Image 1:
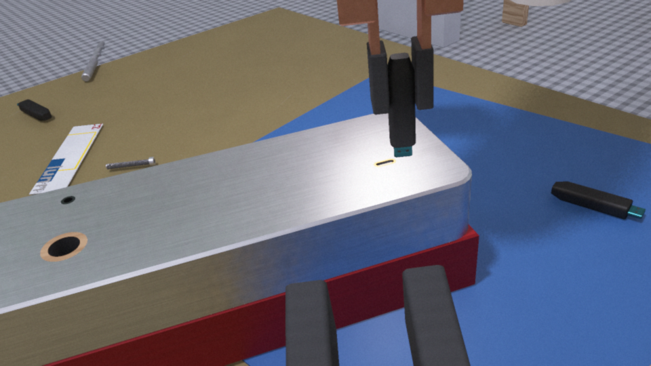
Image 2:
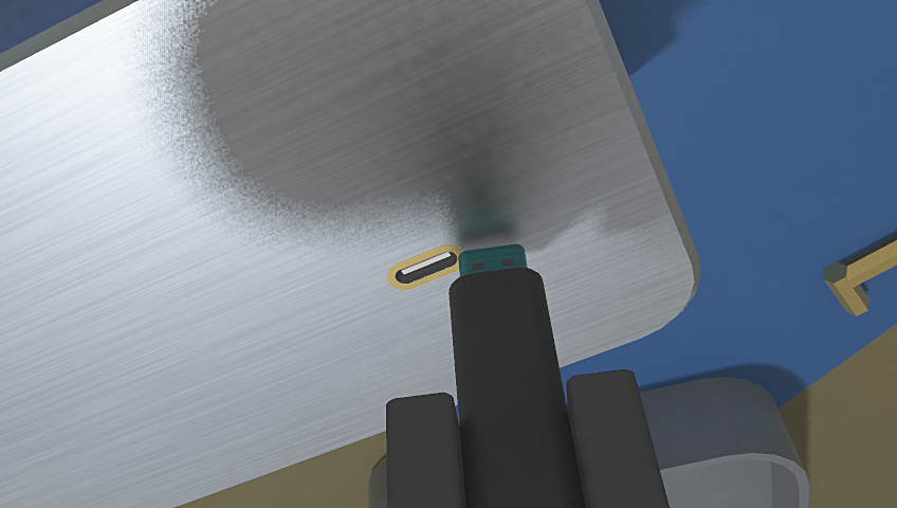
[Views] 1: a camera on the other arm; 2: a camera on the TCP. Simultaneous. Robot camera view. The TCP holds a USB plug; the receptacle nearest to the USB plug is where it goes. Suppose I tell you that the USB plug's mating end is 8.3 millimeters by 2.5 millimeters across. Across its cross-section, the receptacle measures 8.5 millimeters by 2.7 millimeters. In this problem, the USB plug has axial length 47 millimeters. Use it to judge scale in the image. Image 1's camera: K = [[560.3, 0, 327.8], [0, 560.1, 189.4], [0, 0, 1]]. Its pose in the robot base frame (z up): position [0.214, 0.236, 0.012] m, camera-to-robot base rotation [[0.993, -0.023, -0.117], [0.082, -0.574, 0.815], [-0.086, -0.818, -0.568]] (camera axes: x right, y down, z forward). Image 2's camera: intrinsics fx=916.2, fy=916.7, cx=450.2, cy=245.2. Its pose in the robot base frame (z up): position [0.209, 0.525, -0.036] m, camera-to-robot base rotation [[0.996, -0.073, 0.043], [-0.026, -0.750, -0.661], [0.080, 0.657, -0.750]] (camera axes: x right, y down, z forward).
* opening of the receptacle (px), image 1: [384, 162]
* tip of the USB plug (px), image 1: [403, 155]
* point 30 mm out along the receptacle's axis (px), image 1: [382, 101]
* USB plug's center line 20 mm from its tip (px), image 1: [401, 116]
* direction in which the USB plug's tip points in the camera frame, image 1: [0.11, 0.80, 0.59]
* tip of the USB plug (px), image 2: [491, 253]
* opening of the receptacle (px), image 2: [426, 267]
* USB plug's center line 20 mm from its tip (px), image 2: [508, 380]
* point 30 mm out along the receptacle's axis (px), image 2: [443, 465]
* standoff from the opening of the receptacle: 1.5 mm
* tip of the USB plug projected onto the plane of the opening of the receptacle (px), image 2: [489, 245]
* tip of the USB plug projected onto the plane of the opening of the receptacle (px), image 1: [403, 158]
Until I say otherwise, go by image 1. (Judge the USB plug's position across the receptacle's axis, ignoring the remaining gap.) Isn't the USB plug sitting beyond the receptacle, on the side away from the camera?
Yes
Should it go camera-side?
Yes.
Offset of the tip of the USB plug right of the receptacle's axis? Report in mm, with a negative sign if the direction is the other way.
8.1
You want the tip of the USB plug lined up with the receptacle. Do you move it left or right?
left
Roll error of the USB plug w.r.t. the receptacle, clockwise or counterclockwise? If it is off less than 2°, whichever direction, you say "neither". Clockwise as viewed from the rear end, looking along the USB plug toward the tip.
clockwise
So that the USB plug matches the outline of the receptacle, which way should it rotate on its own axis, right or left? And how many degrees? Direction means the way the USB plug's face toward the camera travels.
18° right
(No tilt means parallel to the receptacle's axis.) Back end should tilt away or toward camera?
away
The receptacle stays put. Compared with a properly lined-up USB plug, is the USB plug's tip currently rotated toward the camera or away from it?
The tip is rotated 2° away from the camera.
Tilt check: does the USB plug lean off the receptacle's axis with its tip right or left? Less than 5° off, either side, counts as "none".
none
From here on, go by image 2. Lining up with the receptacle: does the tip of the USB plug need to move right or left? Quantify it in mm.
8.3 mm left
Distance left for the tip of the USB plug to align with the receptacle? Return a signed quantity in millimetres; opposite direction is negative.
8.3
